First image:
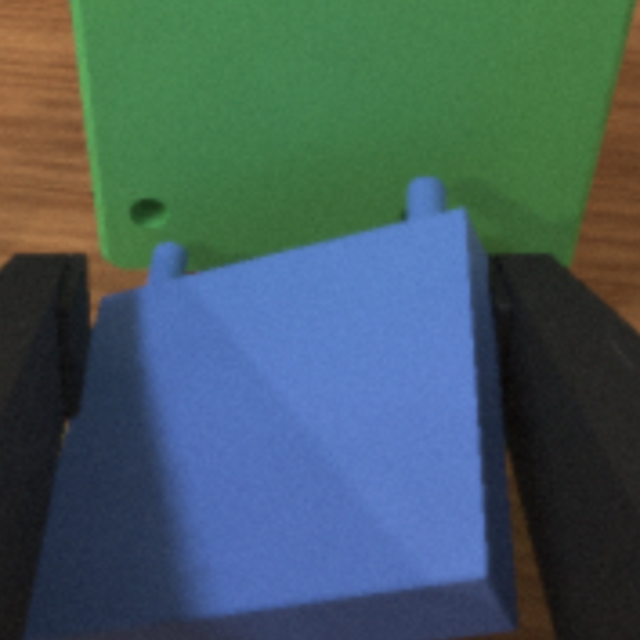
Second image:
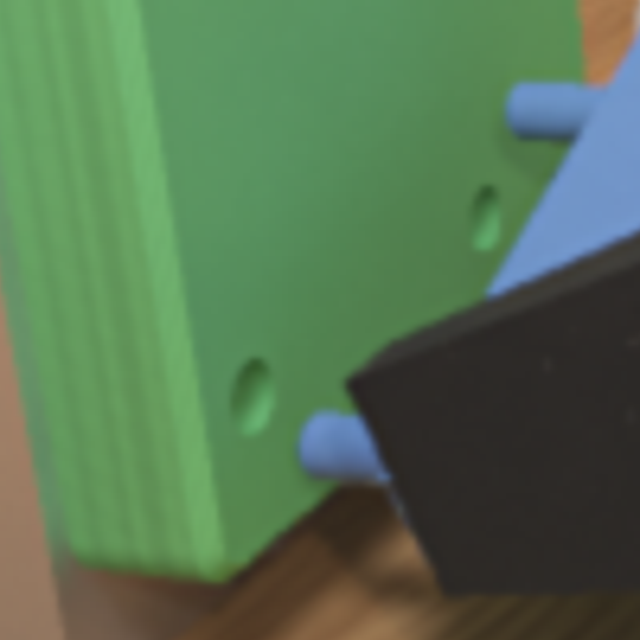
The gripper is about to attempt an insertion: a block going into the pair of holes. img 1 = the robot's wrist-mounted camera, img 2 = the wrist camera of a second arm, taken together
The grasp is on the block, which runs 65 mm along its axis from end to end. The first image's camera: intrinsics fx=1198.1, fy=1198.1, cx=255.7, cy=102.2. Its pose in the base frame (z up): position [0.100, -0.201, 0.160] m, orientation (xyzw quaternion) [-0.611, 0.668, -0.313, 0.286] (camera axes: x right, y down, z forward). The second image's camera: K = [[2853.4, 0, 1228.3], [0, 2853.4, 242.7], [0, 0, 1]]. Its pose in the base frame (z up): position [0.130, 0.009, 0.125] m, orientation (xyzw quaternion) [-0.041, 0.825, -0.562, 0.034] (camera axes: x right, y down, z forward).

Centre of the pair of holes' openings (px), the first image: [283, 216]
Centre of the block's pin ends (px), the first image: [294, 221]
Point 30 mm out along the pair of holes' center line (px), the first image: [280, 373]
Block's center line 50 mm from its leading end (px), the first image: [266, 513]
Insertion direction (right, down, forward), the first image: [0.03, -0.64, 0.77]
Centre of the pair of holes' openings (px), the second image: [377, 300]
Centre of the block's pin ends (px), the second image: [421, 268]
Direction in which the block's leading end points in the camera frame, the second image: [-0.96, -0.07, 0.28]
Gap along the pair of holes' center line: 3.8 mm
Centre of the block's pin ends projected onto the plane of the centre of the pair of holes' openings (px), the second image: [383, 265]
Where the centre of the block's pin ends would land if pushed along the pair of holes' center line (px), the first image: [294, 203]
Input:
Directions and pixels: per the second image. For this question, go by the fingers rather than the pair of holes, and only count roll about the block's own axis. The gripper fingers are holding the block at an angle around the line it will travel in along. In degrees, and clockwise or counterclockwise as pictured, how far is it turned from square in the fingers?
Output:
24 degrees, counterclockwise
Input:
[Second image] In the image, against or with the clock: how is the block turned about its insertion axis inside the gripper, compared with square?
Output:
against the clock
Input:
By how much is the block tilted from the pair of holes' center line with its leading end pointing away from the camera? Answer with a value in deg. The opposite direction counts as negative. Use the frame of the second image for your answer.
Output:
4
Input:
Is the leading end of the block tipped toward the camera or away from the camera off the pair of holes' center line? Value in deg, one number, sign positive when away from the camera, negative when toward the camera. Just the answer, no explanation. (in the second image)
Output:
4
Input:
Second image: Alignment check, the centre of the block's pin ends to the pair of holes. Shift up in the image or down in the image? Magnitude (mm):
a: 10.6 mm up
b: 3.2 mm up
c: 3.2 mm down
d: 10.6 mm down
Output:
c
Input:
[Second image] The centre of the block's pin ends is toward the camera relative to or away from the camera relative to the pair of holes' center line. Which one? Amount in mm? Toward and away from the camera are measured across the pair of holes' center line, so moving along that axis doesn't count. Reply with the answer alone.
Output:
Away, 0.4 mm
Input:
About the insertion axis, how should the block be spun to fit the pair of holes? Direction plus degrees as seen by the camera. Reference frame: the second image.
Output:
CW 24°
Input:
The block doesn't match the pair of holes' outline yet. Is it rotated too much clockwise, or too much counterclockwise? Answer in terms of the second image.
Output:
It's rotated too much counterclockwise.
